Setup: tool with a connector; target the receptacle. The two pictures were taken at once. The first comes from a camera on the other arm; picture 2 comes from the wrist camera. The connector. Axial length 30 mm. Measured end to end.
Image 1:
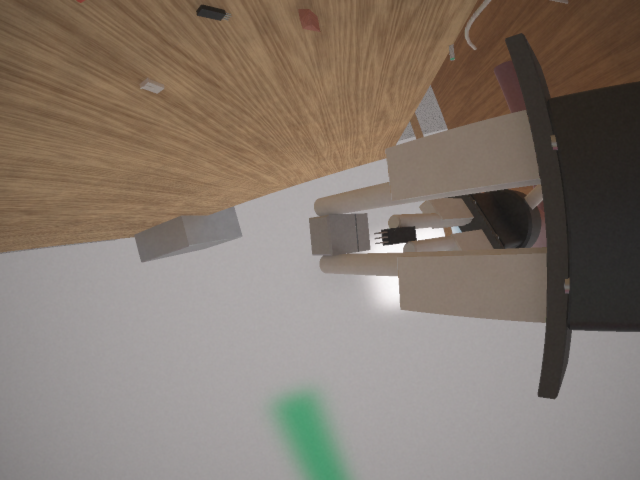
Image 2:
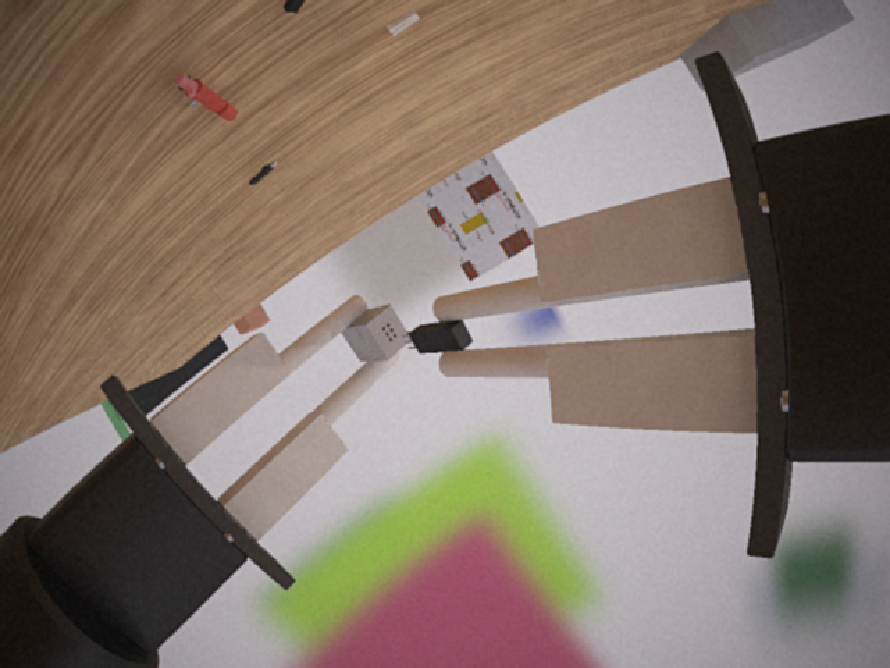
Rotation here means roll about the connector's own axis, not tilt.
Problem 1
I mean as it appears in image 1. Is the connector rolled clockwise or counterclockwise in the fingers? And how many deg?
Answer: clockwise, 28 degrees
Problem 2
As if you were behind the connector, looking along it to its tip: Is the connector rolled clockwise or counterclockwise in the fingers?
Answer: counterclockwise
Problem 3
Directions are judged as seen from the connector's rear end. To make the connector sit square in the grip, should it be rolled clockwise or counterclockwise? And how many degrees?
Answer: clockwise, 28 degrees
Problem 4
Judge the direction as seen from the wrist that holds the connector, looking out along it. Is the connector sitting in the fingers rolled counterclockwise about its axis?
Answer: yes
